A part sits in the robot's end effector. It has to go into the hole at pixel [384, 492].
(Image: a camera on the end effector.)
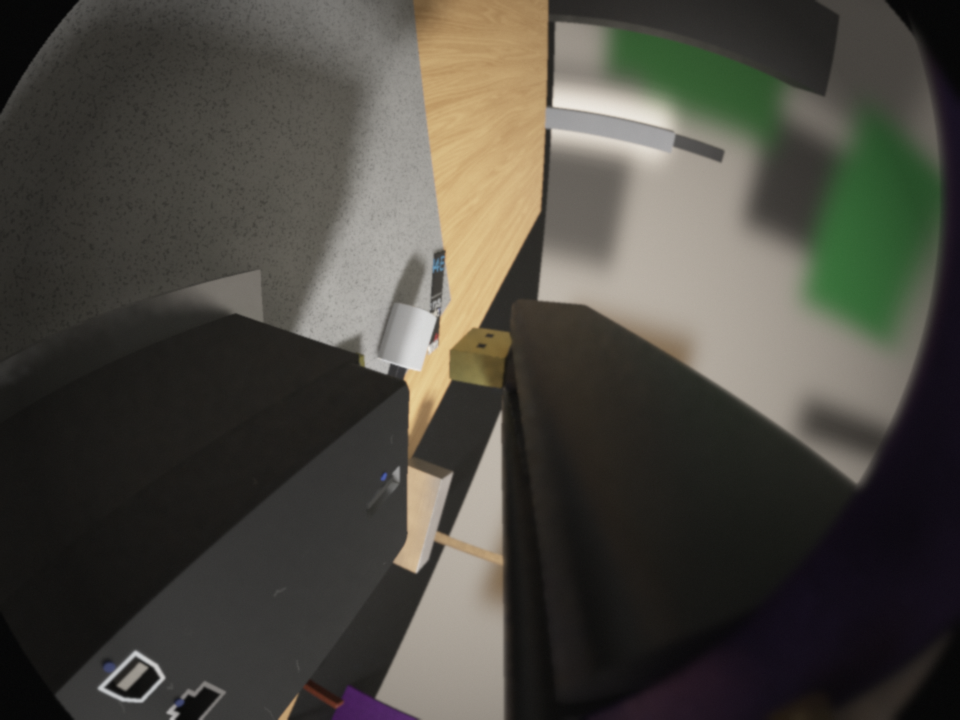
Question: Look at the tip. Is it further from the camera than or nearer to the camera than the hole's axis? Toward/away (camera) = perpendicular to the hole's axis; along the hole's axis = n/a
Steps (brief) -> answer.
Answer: Tip at [461, 350], hole at [384, 492]
Gap along the axis ≈ 12.1 mm
Pushed straight in, it lands at [413, 337]
Its miss has a component of 26.4 px nearer to the camera
Scale that way ≈ 1.74 px/mm
Offset = 26.4 / 1.74 = 15.2 mm
So: nearer

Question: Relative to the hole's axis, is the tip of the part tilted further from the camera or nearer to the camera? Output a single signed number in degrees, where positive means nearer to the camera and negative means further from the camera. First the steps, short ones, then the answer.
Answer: Tip at [461, 350]
10 mm back along its center line: [505, 358]
If it were straight, that would be at [504, 362]
The difference has a component of 0.1 px further from the camera
At about 1.55 px/mm, that's 0.1 / 1.55 = 0.1 mm
Its back end leans asin(0.1 / 10) = 1° that way, so its tip points nearer to the camera
So: 1

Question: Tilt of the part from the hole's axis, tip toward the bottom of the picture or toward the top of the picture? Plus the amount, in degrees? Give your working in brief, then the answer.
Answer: Tip at [461, 350]
10 mm back along its center line: [505, 358]
If it were straight, that would be at [504, 362]
The difference has a component of 4.8 px toward the top of the picture
At about 4.54 px/mm, that's 4.8 / 4.54 = 1.1 mm
Its back end leans asin(1.1 / 10) = 6° that way, so its tip points toward the bottom of the picture
So: down, 6 degrees

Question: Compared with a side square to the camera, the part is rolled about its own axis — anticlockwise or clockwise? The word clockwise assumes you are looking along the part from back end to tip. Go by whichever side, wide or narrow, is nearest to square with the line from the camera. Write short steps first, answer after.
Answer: Across its tip, its midline runs from [460, 364] to [461, 336]
Square to the camera, that would run from [458, 365] to [463, 336]
So it's rolled about 22° anticlockwise
So: anticlockwise

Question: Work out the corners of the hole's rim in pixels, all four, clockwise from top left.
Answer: [399, 465], [399, 483], [368, 521], [365, 503]

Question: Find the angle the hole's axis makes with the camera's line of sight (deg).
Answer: 68 degrees

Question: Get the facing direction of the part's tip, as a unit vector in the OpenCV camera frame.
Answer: [-0.96, -0.16, 0.21]
